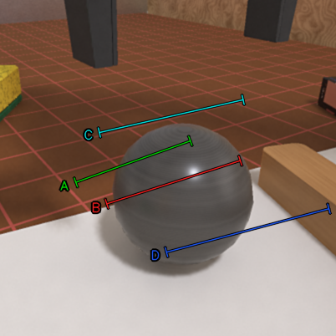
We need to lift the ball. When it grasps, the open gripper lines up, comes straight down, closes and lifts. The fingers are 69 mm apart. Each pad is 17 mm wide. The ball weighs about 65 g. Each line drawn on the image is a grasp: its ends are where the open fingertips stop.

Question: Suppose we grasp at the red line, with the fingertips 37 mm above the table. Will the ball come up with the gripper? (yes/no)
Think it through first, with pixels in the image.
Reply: Open fingertips: (106, 203) and (240, 160)
Way in: clear.
The fingers overlap it by 22 mm from their tips.
Width at the pads: 57 mm
Once gripped, the pads press on it about 10° from head-on.
Weight: about 65 g
Center of mass: (181, 193), 1 mm horizontally from the middle of where it's gripped
The pads can hold that.
Answer: yes
